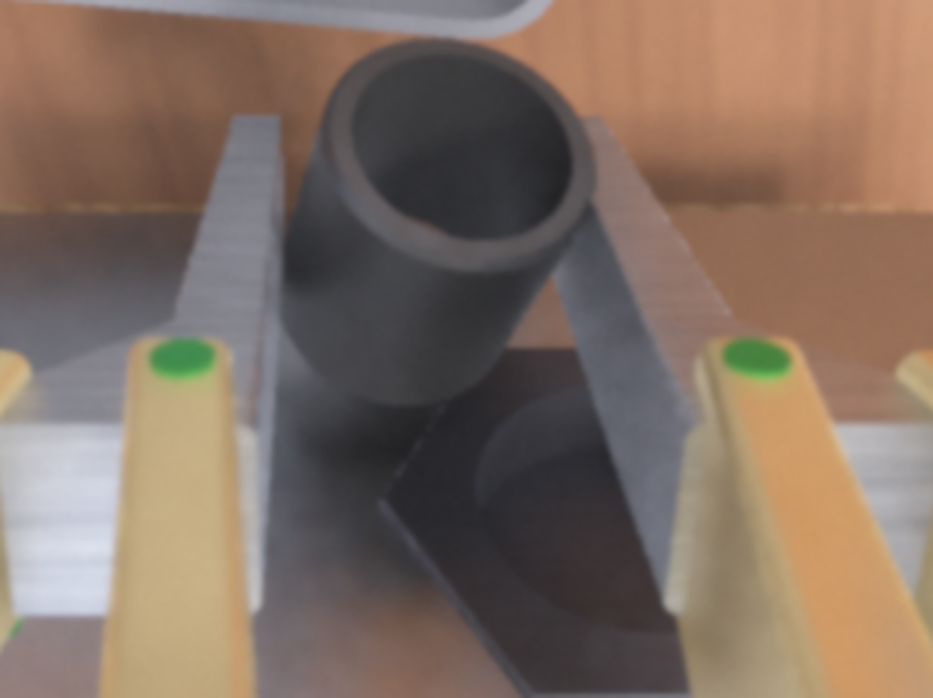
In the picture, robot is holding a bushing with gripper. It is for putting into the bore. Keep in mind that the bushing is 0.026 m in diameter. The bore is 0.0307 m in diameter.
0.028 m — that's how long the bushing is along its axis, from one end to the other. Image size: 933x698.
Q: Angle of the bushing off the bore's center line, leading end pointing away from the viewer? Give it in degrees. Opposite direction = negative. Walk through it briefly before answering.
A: If it were straight, the bushing would be seen about 48° from end-on
It's seen about 32° from end-on
Its rear end leans 48 - 32 = 16° toward the viewer, so its leading end points away from the viewer
=> +16
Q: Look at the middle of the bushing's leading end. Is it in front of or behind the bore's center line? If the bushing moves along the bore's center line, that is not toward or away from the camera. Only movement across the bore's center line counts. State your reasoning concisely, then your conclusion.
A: Leading end at x=393, y=294, bore at x=631, y=498
Gap along the axis ≈ 7.4 mm
Pushed straight in, it lands at x=391, y=344
Its miss has a component of 119.0 px away from the viewer
Scale that way ≈ 6.99 px/mm
Offset = 119.0 / 6.99 = 17.0 mm
=> Behind
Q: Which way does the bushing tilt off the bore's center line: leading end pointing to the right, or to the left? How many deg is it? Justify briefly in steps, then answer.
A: Leading end at x=393, y=294
20 mm back along its center line: x=439, y=193
If it were straight, that would be at x=399, y=143
The difference has a component of 48.8 px to the right
At about 10.25 px/mm, that's 48.8 / 10.25 = 4.8 mm
Its rear end leans asin(4.8 / 20) = 14° that way, so its leading end points to the left
=> Left, 14°
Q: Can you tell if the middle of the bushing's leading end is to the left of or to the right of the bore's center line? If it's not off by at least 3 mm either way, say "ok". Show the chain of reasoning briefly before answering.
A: Leading end at x=393, y=294, bore at x=631, y=498
Gap along the axis ≈ 7.4 mm
Pushed straight in, it lands at x=391, y=344
Its miss has a component of 255.4 px to the left
Scale that way ≈ 9.65 px/mm
Offset = 255.4 / 9.65 = 26.5 mm
=> Left
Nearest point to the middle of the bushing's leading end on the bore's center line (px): x=642, y=447
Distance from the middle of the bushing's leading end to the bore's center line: 31.5 mm
